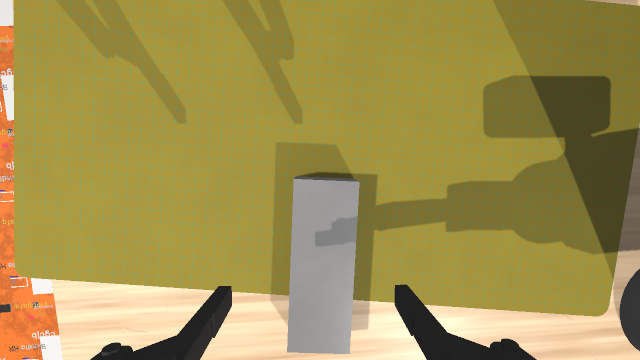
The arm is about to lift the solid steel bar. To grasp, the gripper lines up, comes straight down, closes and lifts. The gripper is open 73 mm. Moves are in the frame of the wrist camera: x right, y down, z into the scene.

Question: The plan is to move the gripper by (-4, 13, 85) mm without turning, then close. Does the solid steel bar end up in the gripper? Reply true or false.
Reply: true

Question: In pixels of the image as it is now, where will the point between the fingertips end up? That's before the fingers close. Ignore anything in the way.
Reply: (311, 267)

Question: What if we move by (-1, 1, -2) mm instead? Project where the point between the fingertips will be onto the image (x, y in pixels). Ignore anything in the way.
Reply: (310, 300)

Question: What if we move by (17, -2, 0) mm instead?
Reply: (350, 291)
